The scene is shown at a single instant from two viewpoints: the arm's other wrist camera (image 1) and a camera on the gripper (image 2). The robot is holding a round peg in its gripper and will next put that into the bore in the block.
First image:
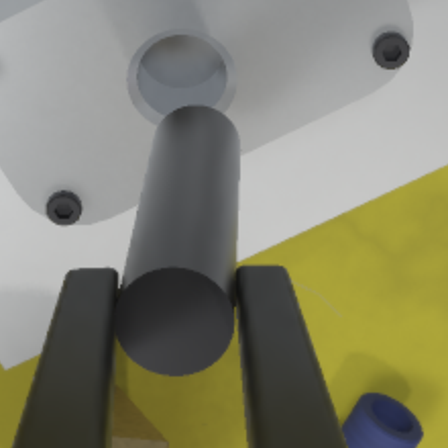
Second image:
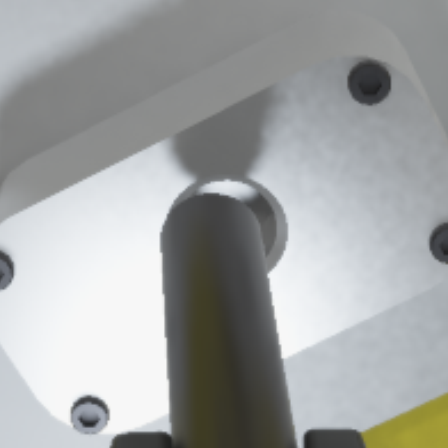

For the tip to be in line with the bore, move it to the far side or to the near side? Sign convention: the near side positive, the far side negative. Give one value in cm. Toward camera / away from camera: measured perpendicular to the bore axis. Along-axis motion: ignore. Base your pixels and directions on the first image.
0.5

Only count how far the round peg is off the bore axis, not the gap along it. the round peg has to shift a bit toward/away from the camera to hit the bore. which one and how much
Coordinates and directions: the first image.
toward, 5 mm

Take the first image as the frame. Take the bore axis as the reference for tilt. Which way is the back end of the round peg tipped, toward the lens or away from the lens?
Toward the lens

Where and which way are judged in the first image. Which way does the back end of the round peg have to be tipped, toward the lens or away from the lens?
Away from the lens

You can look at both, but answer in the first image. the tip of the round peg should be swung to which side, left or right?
left

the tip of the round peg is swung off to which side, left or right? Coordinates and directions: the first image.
right

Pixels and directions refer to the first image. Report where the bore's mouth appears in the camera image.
(182, 81)

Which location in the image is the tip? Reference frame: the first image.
(196, 147)

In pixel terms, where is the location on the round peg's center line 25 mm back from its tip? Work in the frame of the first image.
(188, 210)

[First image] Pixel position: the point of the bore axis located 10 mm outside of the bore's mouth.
(182, 106)

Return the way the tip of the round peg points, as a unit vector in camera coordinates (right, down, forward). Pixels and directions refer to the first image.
[0.00, -0.35, 0.93]

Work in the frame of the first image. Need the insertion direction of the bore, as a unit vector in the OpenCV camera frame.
[-0.06, -0.45, 0.89]

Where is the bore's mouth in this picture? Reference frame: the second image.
(226, 232)

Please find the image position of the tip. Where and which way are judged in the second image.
(210, 238)

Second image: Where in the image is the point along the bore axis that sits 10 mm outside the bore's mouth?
(226, 262)

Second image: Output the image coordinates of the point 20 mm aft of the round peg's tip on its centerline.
(220, 320)

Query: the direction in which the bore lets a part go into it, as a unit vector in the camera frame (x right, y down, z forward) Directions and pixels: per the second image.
[-0.06, -0.45, 0.89]

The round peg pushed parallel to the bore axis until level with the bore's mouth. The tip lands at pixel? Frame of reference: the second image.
(211, 199)

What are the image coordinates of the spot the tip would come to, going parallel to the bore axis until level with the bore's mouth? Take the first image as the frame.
(194, 110)
